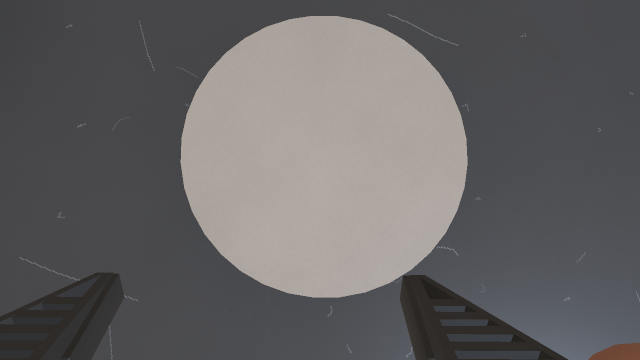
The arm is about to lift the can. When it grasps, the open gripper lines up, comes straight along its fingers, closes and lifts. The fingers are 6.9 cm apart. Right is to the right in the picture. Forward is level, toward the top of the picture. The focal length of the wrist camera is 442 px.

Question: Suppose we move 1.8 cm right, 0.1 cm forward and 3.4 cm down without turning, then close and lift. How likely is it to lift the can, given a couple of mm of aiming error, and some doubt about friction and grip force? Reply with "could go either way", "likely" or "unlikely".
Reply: unlikely
